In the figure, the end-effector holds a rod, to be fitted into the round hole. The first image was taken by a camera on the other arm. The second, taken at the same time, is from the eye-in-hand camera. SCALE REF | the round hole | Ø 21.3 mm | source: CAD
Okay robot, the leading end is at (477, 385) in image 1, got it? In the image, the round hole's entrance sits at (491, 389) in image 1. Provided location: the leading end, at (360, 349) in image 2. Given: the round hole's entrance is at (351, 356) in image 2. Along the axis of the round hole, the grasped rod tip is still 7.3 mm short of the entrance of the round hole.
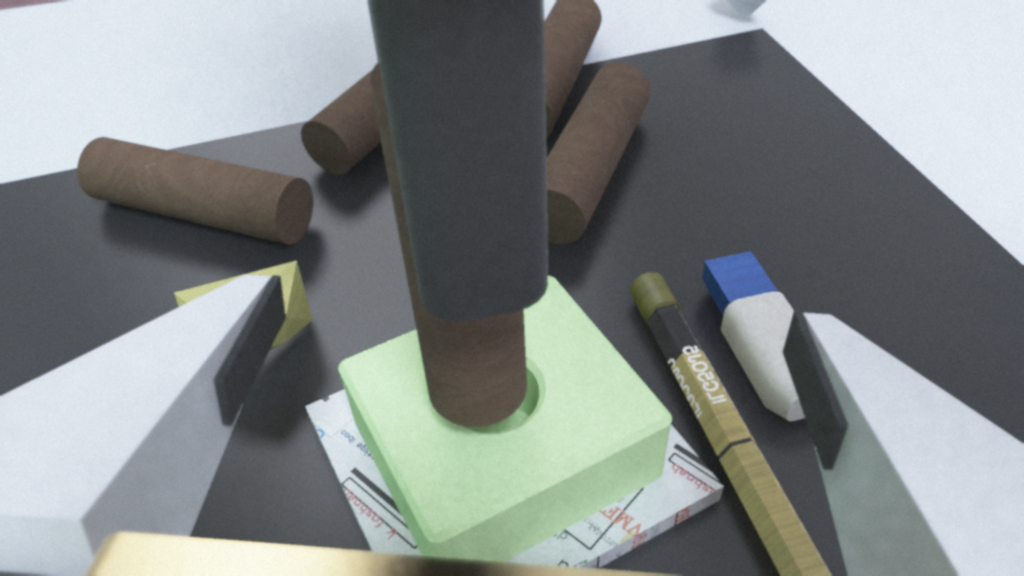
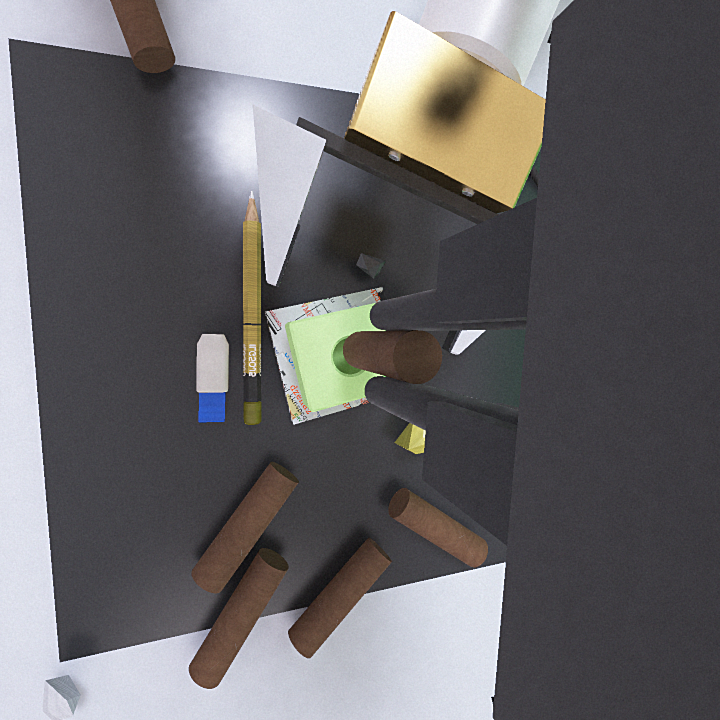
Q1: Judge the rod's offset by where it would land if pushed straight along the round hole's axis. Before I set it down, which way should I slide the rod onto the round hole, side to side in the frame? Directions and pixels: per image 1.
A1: Right
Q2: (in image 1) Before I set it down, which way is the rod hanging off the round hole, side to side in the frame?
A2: Left
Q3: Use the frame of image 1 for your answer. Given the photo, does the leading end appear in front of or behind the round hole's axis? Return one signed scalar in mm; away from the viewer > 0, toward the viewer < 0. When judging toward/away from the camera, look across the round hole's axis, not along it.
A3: -4
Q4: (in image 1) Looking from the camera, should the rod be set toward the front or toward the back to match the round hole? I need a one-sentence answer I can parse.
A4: It should be set toward the back.
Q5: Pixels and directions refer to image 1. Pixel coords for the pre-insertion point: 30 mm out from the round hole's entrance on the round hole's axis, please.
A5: (482, 294)
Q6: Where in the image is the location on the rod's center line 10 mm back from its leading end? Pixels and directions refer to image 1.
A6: (474, 355)
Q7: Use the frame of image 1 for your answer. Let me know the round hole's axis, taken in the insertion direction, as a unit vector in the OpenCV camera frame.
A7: [0.04, 0.70, 0.71]
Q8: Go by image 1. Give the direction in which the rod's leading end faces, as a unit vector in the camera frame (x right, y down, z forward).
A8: [0.04, 0.70, 0.71]
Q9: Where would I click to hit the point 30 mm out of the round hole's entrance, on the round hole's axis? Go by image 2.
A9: (367, 359)
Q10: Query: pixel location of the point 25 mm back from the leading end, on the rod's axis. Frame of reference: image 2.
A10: (375, 351)
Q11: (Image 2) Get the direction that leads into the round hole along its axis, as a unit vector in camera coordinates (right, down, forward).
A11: [-0.30, -0.06, 0.95]
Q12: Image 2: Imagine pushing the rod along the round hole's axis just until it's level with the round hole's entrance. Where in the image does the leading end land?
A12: (357, 349)
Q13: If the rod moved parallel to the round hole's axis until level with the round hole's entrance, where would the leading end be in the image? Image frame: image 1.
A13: (480, 406)
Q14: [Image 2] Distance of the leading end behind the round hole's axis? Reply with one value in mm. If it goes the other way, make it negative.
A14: 3
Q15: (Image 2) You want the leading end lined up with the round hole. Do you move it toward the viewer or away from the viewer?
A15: toward
